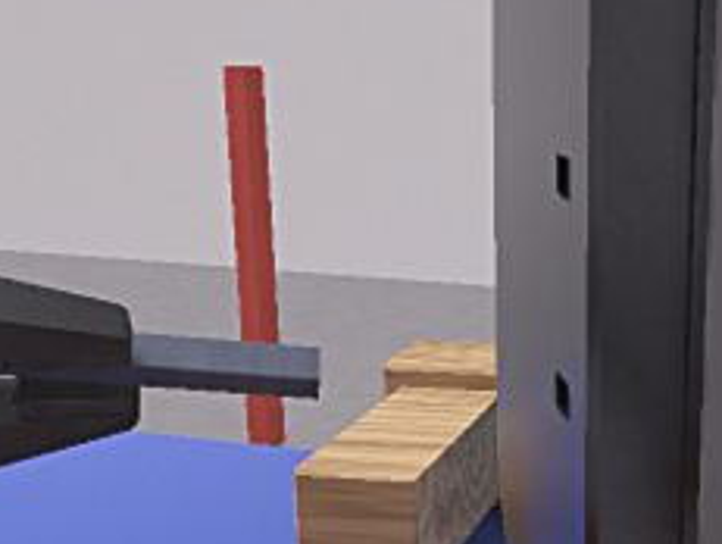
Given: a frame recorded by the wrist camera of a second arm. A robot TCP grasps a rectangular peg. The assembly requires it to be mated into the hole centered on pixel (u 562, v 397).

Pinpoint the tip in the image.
[319, 373]
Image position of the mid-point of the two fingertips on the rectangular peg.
[134, 367]
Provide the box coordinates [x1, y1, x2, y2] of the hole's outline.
[555, 370, 569, 426]
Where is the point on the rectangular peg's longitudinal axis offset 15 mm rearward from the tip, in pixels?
[199, 364]
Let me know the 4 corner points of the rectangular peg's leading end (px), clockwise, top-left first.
[320, 346], [320, 379], [318, 401], [318, 367]
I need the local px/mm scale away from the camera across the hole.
1.6
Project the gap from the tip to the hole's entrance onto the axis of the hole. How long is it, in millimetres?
26 mm
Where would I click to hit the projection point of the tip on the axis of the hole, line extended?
[328, 405]
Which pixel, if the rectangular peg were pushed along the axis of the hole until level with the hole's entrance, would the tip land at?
[515, 367]
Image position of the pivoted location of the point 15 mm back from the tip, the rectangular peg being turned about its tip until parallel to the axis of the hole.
[199, 376]
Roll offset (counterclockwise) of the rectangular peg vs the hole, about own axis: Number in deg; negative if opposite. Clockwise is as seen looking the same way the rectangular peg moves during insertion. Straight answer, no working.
-24
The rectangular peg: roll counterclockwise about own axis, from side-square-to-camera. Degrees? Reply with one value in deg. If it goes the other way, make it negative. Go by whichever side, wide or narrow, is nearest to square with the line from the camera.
-36
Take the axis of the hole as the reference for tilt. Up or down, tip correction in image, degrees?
Up 6°
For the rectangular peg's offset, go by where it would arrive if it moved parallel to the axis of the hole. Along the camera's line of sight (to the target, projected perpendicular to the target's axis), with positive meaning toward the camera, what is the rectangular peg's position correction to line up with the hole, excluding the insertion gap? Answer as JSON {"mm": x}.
{"mm": 34}
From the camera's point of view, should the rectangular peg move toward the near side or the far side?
Toward the near side.
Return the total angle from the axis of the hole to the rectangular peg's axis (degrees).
6
